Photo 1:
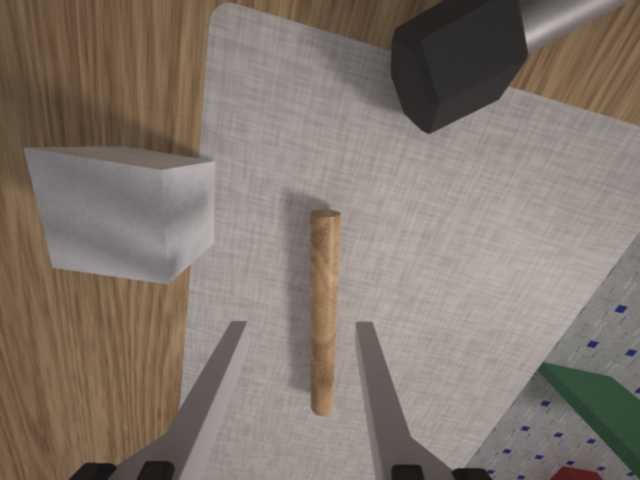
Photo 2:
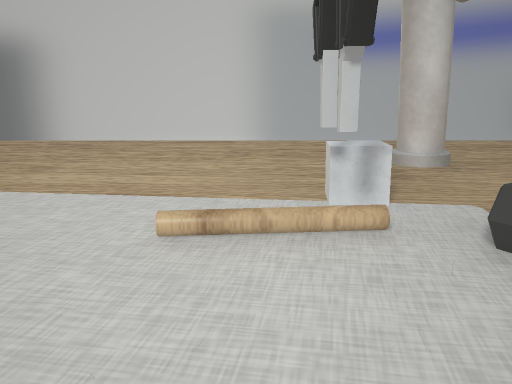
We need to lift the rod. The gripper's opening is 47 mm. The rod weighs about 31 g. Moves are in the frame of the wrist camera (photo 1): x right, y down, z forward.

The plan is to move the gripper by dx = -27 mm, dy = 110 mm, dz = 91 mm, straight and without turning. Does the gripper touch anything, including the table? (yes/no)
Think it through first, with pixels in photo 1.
Path of the gripper's tip: [301, 332] to [275, 428]
Height above the table: 77 mm to 31 mm
Nothing is in the way.
Answer: no
